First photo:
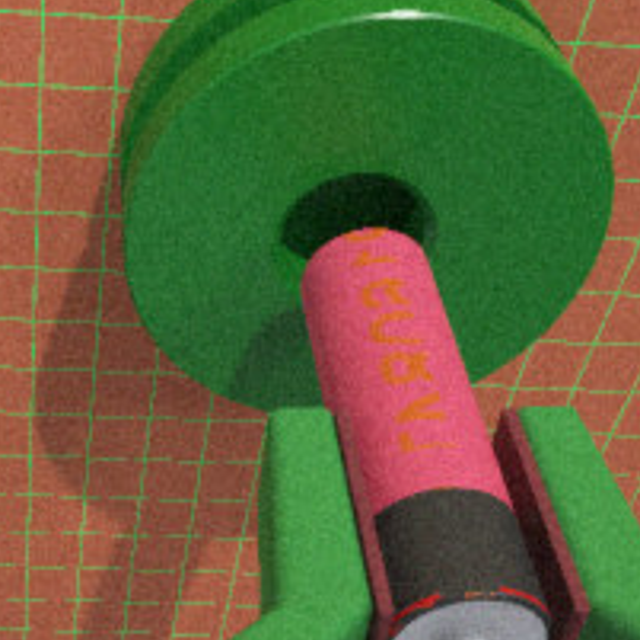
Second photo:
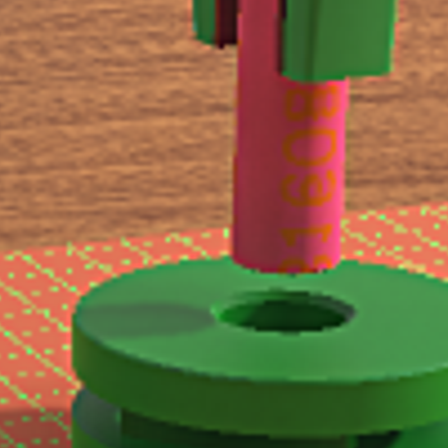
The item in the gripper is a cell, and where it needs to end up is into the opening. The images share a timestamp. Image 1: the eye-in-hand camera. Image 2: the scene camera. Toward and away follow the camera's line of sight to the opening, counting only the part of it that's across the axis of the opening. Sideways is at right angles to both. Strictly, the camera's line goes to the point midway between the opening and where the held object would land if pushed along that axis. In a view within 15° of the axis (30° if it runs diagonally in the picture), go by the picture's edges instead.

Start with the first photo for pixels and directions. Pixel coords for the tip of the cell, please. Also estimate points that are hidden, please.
[363, 279]

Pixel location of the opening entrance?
[353, 244]

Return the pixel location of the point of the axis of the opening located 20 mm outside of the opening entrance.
[384, 356]

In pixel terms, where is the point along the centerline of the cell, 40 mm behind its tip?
[440, 555]

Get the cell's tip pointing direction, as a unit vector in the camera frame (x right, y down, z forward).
[-0.02, -0.69, 0.72]

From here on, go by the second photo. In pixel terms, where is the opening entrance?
[283, 311]

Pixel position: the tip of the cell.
[285, 260]

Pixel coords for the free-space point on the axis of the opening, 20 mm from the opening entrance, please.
[288, 164]

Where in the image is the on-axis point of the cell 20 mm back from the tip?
[290, 112]

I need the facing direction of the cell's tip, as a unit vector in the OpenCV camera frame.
[0.00, 0.93, 0.36]

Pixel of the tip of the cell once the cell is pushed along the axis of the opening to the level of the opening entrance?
[283, 310]

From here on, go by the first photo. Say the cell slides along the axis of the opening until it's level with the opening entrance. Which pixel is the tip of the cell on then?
[353, 243]

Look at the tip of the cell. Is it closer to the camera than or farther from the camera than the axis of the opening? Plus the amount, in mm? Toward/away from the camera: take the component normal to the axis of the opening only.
0.0 mm
